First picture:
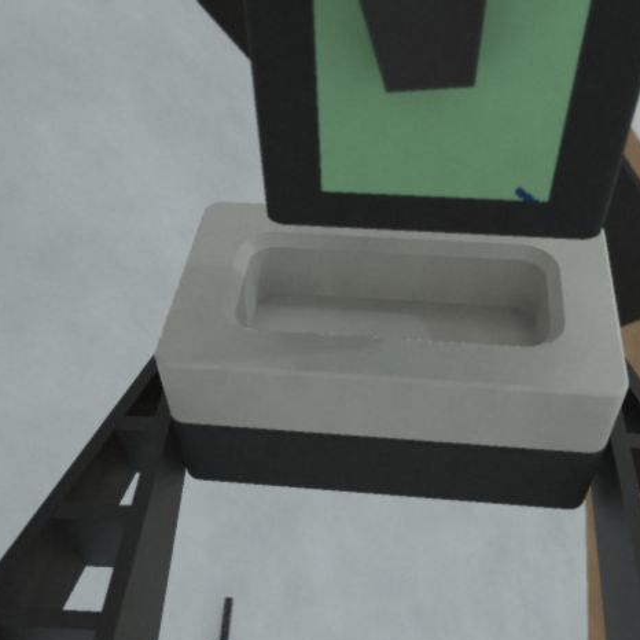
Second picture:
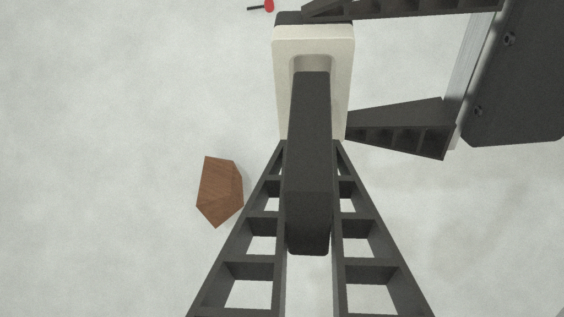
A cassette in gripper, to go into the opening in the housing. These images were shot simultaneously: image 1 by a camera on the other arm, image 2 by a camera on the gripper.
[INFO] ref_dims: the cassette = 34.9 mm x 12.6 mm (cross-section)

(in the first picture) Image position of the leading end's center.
(432, 199)
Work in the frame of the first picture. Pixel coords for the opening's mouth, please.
(393, 285)
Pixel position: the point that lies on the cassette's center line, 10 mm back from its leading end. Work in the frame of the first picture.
(439, 115)
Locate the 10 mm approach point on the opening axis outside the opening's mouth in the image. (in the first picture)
(395, 218)
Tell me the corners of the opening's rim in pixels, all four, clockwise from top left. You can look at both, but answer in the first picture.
(252, 237), (547, 252), (554, 340), (228, 319)
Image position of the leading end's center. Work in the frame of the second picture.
(311, 110)
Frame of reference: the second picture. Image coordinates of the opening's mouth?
(311, 98)
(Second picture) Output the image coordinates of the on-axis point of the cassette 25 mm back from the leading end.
(309, 159)
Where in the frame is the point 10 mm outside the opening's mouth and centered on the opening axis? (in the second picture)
(311, 113)
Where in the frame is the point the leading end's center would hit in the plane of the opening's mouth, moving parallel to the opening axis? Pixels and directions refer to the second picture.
(311, 90)
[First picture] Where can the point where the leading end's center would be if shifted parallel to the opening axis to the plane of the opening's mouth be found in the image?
(425, 286)
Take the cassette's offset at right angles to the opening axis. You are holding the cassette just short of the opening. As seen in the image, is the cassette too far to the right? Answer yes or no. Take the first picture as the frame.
Yes
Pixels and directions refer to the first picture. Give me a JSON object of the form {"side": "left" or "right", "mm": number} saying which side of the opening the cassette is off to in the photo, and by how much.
{"side": "right", "mm": 3.9}
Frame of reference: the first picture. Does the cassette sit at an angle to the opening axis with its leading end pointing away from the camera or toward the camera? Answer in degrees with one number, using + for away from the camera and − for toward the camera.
0
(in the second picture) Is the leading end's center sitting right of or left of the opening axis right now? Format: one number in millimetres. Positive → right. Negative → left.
-0.1
